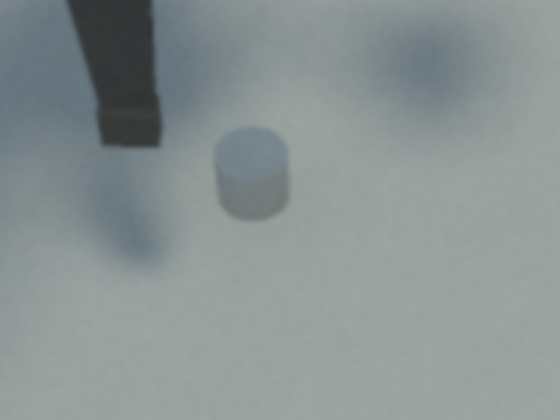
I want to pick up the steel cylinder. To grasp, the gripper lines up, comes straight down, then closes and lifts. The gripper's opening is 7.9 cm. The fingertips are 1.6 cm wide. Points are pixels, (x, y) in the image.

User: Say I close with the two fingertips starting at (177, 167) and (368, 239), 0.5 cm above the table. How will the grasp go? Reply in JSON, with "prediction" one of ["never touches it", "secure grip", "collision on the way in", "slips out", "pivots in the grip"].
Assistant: {"prediction": "secure grip"}
